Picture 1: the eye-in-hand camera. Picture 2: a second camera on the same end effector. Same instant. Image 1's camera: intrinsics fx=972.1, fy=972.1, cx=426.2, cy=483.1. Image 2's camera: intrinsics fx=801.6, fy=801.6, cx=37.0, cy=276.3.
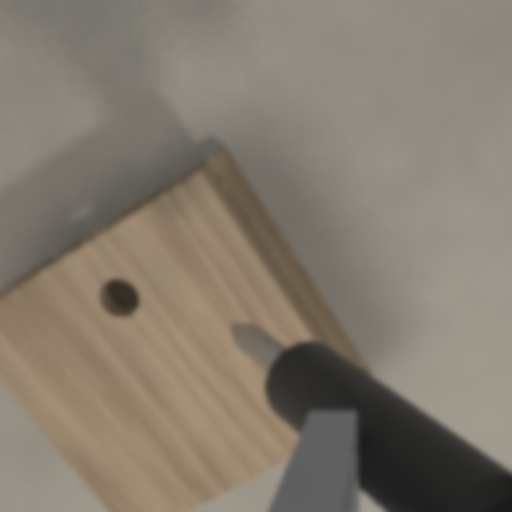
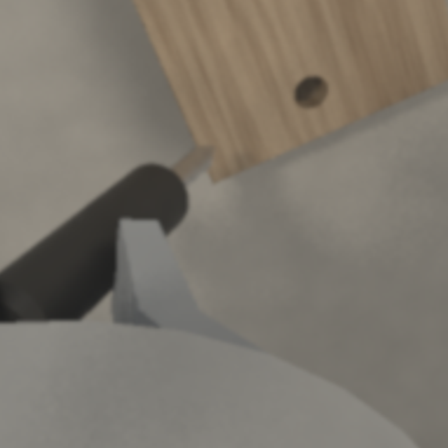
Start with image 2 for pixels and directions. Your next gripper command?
Tilt the held tool's rear end 31° to the right, pivoting on its leading end. Move the held tool 27.9 mm to the right and 2.9 mm toward the top of the picture. Then guide it straight in.

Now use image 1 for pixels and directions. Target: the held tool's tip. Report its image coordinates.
(231, 324)

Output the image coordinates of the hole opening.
(119, 298)

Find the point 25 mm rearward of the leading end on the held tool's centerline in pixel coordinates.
(290, 370)

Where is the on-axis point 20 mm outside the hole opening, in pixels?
(88, 333)

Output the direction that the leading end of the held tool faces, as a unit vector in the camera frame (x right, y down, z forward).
[-0.52, -0.41, 0.75]

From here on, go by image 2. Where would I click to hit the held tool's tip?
(213, 146)

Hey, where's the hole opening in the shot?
(311, 92)

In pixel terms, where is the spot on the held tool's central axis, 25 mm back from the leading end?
(167, 187)

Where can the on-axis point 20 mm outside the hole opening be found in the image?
(337, 121)

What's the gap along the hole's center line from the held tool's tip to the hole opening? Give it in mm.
27.1 mm

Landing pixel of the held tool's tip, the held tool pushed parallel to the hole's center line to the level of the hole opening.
(192, 104)

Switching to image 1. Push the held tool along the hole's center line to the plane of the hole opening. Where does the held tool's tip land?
(255, 278)
